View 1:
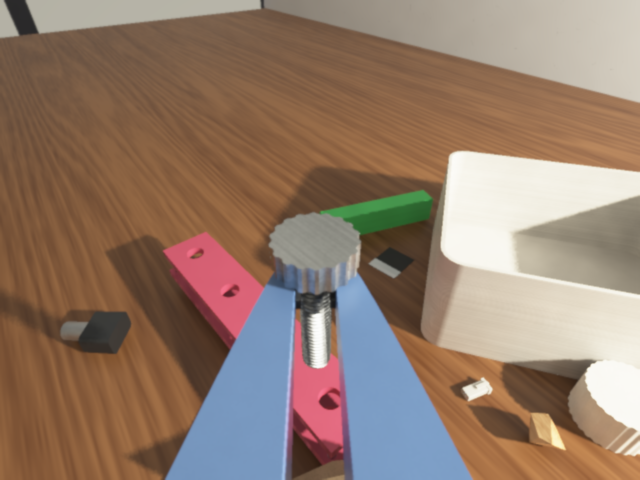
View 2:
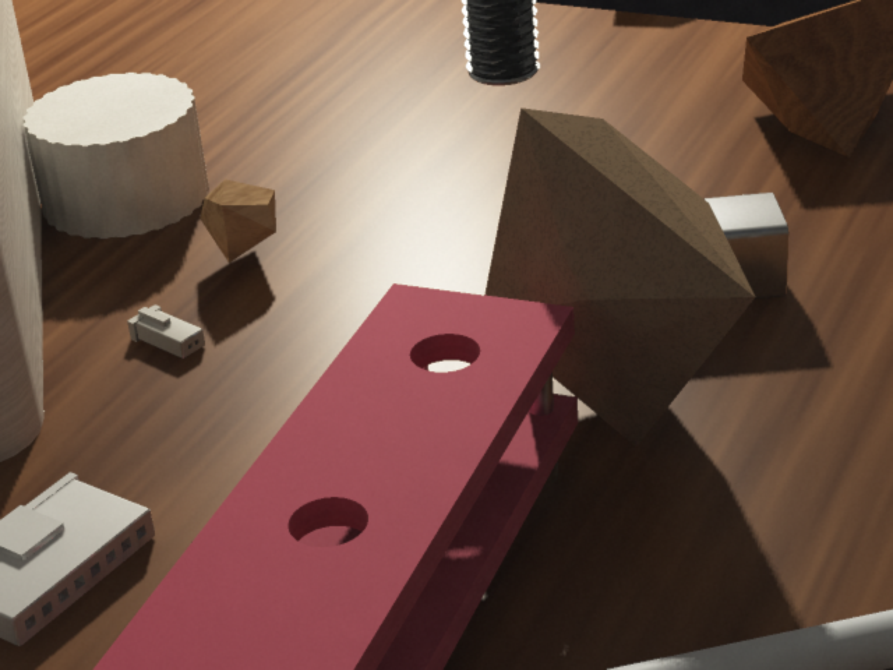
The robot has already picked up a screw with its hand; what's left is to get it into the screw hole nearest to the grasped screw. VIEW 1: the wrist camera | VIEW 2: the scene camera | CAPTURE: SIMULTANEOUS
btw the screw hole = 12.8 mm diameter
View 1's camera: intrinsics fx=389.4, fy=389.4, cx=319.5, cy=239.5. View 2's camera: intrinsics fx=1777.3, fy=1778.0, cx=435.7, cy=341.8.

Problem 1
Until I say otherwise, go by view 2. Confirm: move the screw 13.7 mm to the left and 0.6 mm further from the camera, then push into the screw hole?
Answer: Yes. It's already straight, so go ahead.
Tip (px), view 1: (316, 356)
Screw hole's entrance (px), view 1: (330, 398)
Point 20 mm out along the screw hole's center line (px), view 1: (330, 376)
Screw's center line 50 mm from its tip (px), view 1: (315, 267)
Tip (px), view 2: (503, 72)
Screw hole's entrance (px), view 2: (445, 352)
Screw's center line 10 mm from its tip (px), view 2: (499, 14)
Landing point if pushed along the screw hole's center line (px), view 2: (520, 348)
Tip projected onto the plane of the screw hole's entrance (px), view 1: (317, 420)
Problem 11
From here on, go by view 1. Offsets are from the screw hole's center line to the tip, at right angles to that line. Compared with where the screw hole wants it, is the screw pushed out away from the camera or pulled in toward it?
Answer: Pulled in
